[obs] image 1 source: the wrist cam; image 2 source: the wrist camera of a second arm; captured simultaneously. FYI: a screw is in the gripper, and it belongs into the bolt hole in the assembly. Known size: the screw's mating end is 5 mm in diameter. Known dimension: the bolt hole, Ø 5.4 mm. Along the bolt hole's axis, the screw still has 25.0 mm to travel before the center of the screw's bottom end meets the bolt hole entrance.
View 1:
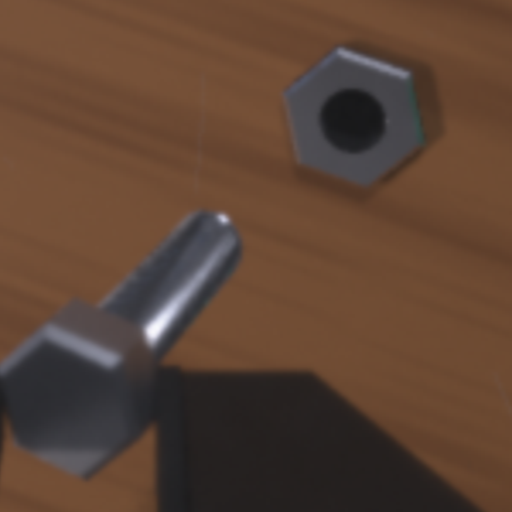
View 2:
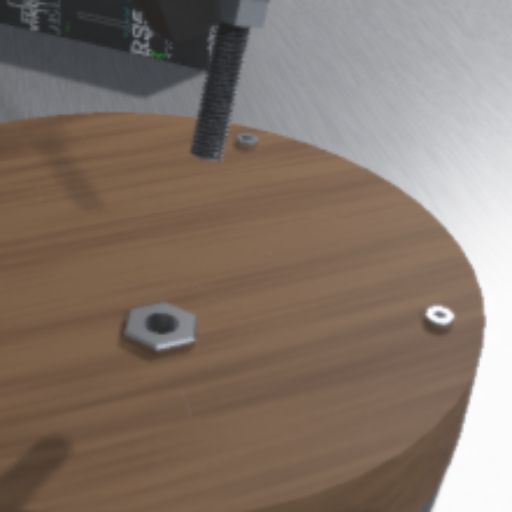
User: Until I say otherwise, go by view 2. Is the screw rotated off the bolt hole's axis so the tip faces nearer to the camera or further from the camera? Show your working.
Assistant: If it were straight, the screw would be seen about 63° from end-on
It's seen about 71° from end-on
Its back end leans 71 - 63 = 8° further from the camera, so its tip points nearer to the camera
=> nearer
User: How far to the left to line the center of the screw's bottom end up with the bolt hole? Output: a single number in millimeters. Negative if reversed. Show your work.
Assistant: Tip at (206, 155), bolt hole at (161, 323)
Gap along the axis ≈ 25.0 mm
Pushed straight in, it lands at (196, 300)
Its miss has a component of 33.7 px to the right
Scale that way ≈ 6.59 px/mm
Offset = 33.7 / 6.59 = 5.1 mm
=> 5.1
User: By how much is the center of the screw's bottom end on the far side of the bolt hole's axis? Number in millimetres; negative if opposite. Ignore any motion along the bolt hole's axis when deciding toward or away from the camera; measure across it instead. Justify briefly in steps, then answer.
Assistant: View 2: tip at (206, 155), bolt hole at (161, 323)
View 1: tip at (210, 244), bolt hole at (352, 121)
Let g be the gap along the axis, d the offset away from view 2's camera, and s the offset to the right in view 2
s ≈ 5.1 mm
In view 2 it looks 24.1 mm out along the axis: 0.82 g + 0.58 d - 0.01 s = 24.1
In view 1 it looks -8.0 mm across the axis (right is positive): -0.58 d - 0.82 s = -8.0
Solving: g = 24.8 mm, d = 6.6 mm
=> 6.6
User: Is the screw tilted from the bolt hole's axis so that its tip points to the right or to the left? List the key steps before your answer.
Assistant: Tip at (206, 155)
20 mm back along its center line: (234, 20)
If it were straight, that would be at (214, 23)
The difference has a component of 20.1 px to the right
At about 7.33 px/mm, that's 20.1 / 7.33 = 2.7 mm
Its back end leans asin(2.7 / 20) = 8° that way, so its tip points to the left
=> left
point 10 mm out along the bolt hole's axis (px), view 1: (345, 161)
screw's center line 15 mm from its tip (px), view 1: (127, 335)
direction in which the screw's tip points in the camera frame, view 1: [0.36, -0.15, 0.92]
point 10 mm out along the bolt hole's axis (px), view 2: (164, 266)
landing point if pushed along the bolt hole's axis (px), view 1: (251, 129)
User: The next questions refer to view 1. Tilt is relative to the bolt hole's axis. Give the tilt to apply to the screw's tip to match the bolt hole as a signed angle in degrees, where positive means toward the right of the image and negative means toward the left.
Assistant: -11°
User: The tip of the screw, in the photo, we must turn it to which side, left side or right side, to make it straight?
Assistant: left
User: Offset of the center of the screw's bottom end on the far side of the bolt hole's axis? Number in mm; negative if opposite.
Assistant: 3.1
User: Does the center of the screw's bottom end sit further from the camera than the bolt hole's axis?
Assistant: yes
